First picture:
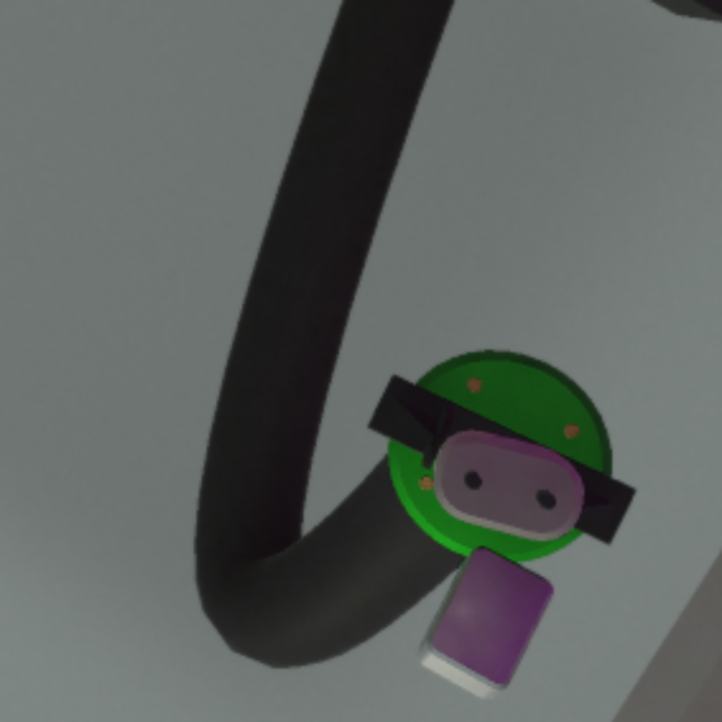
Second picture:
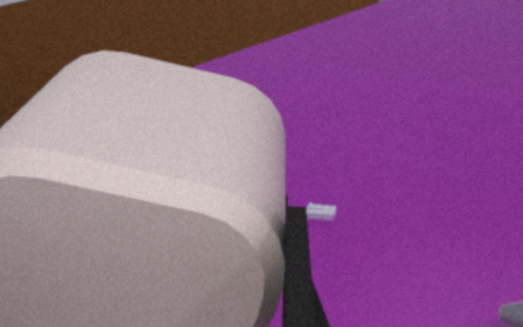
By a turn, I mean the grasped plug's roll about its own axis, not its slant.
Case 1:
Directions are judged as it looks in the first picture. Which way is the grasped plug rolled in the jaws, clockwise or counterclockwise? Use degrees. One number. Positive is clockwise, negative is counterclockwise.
-12
